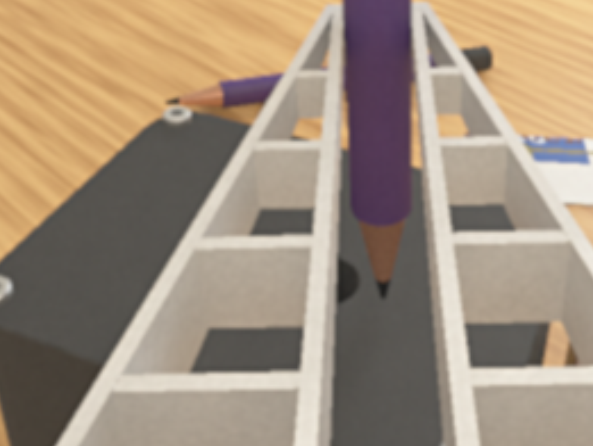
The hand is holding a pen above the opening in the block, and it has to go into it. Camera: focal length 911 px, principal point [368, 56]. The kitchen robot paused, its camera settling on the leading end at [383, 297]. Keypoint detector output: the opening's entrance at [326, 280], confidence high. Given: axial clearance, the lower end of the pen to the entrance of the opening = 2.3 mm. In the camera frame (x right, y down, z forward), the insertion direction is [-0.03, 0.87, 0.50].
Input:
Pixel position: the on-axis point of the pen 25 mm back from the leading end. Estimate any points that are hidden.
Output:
[381, 182]

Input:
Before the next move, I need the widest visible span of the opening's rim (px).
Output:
68

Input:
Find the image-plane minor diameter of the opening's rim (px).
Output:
48

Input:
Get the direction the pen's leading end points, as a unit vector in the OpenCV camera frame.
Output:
[0.02, 0.87, 0.49]

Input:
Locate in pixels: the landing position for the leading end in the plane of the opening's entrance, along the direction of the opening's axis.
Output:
[382, 306]

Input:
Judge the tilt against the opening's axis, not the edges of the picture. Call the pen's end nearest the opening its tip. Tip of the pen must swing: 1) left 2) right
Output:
1

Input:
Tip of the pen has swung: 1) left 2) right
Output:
2

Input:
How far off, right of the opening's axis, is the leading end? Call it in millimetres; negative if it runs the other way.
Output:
10.4

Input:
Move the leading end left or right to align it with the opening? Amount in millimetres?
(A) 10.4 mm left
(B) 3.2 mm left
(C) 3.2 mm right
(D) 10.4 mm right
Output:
A

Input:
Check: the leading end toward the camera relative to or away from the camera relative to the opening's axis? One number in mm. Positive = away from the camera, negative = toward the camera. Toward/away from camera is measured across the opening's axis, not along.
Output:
-6.2

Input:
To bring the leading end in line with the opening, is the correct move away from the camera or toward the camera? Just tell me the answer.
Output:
Away
